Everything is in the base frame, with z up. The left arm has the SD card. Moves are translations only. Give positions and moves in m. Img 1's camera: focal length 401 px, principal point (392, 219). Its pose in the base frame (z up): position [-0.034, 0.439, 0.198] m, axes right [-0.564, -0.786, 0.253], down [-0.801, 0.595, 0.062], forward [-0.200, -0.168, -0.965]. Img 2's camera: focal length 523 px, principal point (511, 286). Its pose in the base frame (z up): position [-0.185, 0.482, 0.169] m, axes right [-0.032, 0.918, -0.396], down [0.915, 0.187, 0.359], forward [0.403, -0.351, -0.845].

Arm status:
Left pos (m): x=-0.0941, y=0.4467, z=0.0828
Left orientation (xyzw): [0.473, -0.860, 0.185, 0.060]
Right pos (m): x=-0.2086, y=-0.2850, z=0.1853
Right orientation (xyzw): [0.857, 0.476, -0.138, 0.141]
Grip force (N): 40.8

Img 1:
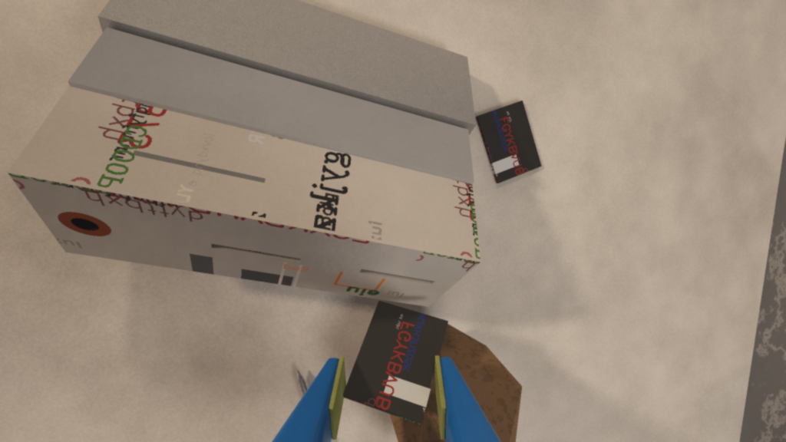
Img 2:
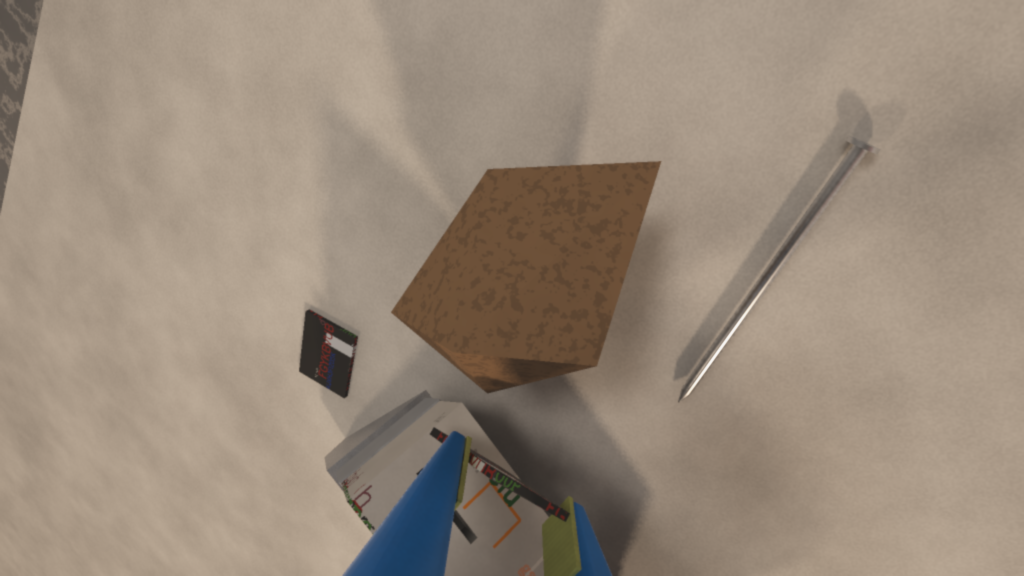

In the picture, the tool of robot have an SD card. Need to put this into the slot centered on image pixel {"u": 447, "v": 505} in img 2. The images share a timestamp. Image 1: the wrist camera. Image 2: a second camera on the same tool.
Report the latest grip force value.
40.8 N
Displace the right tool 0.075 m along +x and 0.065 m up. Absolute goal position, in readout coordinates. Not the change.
x=-0.1336, y=-0.2850, z=0.2503
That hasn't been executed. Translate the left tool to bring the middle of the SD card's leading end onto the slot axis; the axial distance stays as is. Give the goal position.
x=-0.0825, y=0.4481, z=0.0924
